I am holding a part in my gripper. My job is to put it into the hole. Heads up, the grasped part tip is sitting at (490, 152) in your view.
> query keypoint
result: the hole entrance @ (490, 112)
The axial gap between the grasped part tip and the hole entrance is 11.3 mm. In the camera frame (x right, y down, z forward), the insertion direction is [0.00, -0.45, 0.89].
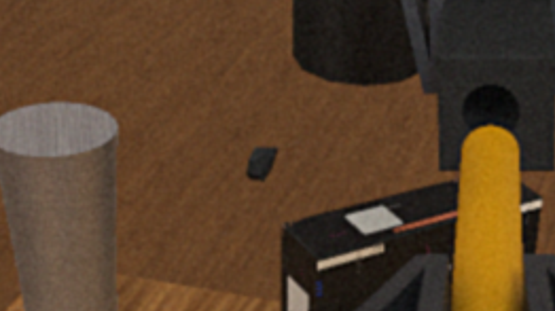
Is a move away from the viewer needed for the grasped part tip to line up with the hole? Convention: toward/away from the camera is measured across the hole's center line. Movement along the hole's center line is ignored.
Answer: No

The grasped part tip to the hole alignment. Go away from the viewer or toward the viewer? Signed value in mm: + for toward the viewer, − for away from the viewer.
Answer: 2

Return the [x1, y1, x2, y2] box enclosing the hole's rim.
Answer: [461, 84, 519, 138]

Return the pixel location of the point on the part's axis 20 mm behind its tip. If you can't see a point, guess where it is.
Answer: (489, 213)

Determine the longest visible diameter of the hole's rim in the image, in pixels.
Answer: 58

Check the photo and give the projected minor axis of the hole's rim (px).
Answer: 54

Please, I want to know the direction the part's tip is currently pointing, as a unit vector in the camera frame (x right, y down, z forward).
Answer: [0.00, -0.45, 0.89]

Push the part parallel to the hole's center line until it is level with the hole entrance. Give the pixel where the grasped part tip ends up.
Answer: (490, 122)

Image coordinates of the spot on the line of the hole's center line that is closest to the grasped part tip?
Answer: (490, 141)
